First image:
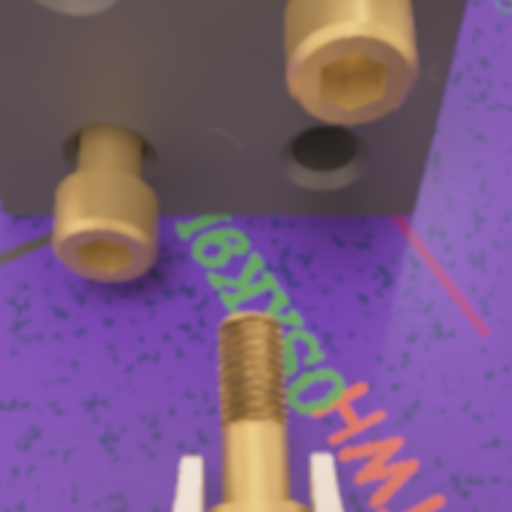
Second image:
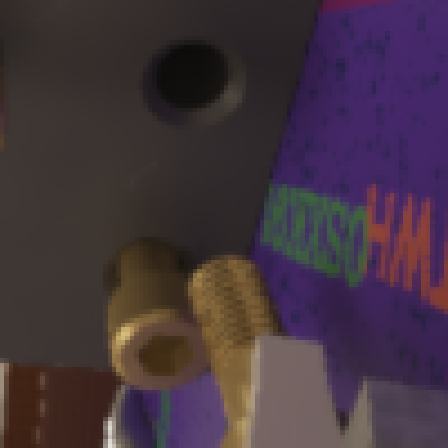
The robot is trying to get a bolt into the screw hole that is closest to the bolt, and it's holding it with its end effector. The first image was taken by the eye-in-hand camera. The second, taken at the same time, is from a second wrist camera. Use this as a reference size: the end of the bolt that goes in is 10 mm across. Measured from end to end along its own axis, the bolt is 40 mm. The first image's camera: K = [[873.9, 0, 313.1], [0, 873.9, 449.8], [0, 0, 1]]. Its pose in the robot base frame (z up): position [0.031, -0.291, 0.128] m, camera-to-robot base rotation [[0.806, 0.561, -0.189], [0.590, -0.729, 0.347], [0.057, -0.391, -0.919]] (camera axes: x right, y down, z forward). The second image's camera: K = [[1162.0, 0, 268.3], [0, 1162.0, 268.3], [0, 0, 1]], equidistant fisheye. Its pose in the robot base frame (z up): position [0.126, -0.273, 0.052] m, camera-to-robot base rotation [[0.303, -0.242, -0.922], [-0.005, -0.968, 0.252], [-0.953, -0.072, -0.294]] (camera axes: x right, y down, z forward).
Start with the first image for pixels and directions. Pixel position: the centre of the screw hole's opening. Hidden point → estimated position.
(325, 159)
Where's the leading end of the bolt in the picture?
(250, 326)
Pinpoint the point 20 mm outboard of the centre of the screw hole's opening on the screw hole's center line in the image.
(331, 262)
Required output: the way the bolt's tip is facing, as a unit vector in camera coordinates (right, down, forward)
[-0.06, -0.94, 0.35]
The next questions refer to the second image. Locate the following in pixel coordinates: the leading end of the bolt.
(226, 285)
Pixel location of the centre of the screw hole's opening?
(194, 83)
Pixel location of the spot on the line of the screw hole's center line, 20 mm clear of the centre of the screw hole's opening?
(216, 157)
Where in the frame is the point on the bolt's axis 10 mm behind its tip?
(244, 335)
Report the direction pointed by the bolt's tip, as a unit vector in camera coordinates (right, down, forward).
[-0.24, -0.59, 0.77]
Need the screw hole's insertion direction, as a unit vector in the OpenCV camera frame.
[-0.19, -0.61, 0.77]
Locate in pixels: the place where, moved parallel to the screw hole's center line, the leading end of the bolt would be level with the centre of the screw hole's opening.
(193, 160)
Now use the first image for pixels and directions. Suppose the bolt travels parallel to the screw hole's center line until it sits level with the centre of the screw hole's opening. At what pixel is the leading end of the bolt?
(247, 168)
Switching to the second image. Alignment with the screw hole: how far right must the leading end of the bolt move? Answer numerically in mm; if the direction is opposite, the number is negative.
3.2
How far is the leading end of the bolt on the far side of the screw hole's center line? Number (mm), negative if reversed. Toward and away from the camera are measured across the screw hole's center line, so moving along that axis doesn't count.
12.5
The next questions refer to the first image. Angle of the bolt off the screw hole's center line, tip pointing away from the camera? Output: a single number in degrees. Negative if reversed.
-3
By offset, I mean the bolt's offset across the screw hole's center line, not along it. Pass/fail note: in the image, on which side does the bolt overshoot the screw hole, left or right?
Left
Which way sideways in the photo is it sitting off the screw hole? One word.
left
